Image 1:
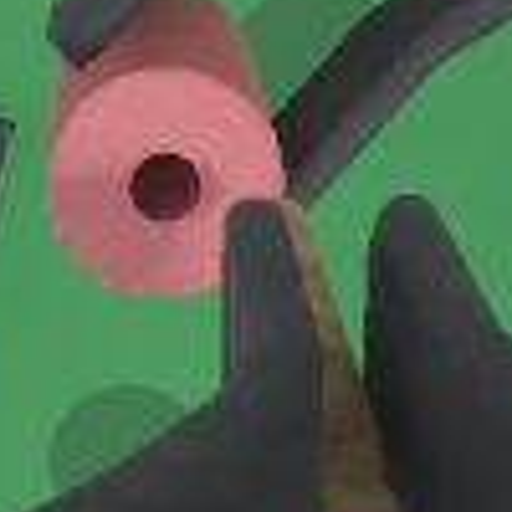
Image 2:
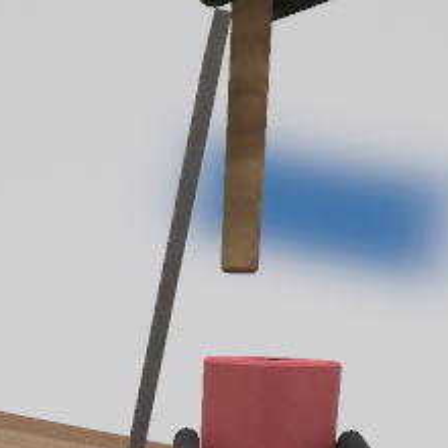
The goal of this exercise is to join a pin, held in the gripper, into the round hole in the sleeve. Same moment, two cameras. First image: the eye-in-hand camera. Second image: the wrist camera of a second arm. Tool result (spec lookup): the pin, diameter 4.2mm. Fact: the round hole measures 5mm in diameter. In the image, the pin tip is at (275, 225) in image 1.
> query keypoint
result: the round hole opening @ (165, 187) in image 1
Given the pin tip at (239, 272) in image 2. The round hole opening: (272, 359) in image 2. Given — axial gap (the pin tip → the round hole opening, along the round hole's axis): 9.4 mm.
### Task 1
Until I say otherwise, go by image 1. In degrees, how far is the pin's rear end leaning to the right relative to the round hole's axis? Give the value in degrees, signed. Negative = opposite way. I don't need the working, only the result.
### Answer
0
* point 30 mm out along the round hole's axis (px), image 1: (179, 356)
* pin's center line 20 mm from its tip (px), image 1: (308, 343)
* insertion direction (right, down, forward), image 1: [0.01, -0.41, 0.91]
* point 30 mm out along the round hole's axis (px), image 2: (288, 82)
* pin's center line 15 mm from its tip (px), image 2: (246, 123)
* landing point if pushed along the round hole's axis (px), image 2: (235, 359)
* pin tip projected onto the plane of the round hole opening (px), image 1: (264, 181)
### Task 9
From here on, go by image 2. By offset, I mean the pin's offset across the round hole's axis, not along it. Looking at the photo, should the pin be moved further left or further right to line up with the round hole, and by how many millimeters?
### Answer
Further right, 4.3 mm
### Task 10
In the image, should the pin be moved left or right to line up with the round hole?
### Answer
Right
